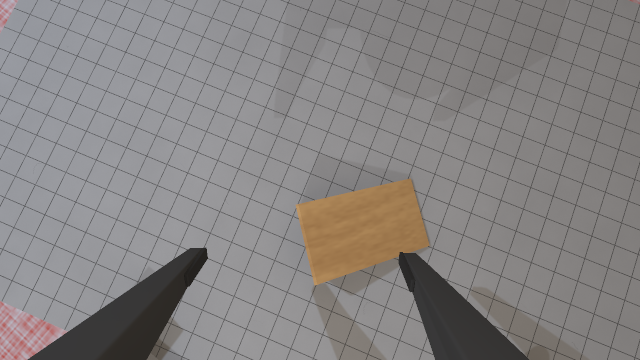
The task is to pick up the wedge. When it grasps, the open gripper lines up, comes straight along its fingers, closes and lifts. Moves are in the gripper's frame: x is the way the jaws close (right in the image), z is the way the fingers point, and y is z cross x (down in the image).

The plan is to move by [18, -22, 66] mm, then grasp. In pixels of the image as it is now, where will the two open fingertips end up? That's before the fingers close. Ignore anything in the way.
[266, 173] and [406, 176]

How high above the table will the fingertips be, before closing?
37 mm

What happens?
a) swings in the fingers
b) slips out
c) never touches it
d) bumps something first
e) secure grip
c

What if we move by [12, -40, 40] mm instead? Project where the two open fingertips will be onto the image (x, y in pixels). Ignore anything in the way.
[246, 156] and [410, 159]

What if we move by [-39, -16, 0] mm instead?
[125, 223] and [321, 227]
